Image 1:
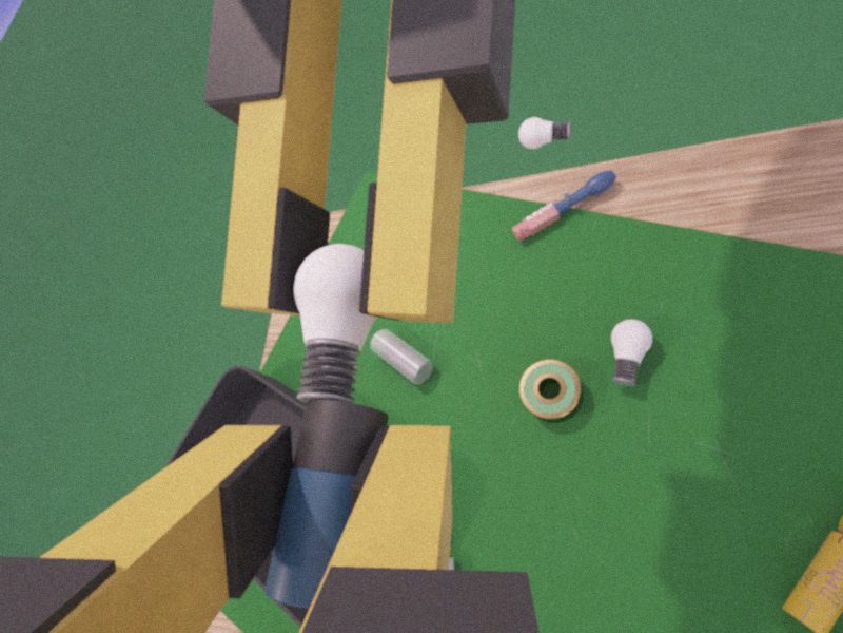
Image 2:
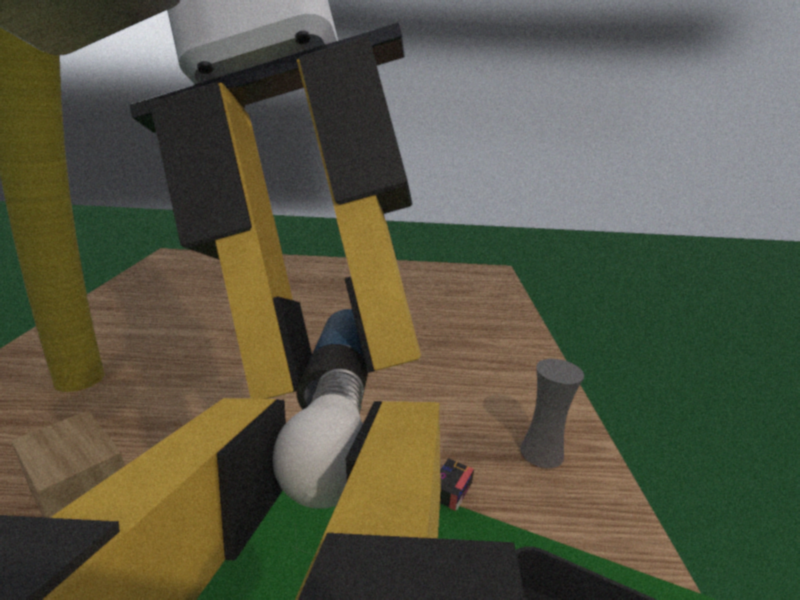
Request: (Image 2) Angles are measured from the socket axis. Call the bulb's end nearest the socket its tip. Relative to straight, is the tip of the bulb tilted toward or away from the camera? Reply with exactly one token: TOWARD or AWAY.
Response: AWAY

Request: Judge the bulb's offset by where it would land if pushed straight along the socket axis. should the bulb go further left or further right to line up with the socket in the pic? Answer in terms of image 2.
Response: further left

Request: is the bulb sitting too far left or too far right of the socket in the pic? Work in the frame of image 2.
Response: too far right

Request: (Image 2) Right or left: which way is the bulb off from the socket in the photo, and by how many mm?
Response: Right, 2.5 mm

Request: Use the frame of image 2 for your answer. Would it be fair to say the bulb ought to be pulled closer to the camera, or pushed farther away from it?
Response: pushed
